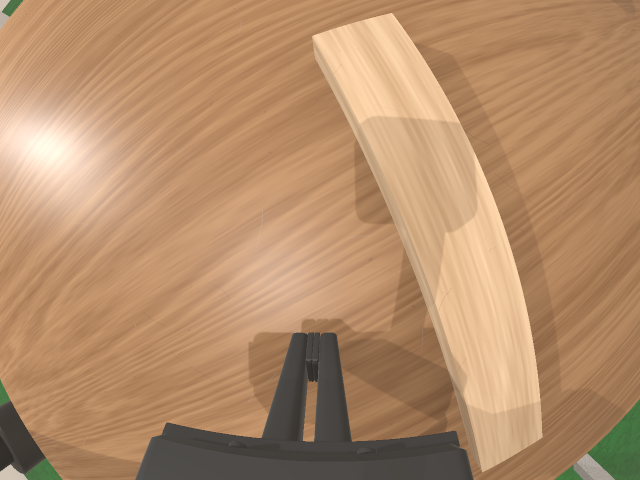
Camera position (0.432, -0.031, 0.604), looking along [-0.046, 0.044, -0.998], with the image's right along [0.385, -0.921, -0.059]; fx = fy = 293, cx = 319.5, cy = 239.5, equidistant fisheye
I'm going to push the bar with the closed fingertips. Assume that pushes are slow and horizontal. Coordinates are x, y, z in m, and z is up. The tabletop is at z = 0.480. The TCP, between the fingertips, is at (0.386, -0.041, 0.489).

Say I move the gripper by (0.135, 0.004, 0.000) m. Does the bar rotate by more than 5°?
Yes.
